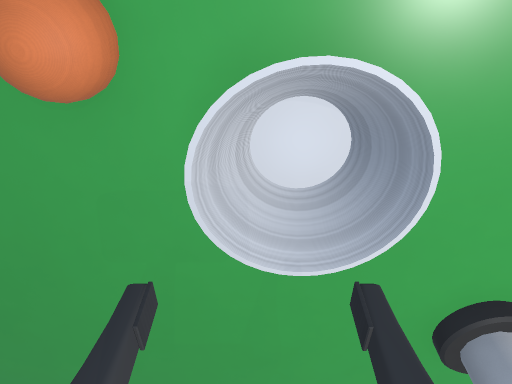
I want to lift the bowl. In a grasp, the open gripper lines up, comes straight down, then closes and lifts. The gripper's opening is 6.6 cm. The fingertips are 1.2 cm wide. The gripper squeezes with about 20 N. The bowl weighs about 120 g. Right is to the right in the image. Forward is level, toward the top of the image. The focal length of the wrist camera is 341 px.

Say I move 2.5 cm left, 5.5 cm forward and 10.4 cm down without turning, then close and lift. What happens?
A finger hits the bowl on the way in.
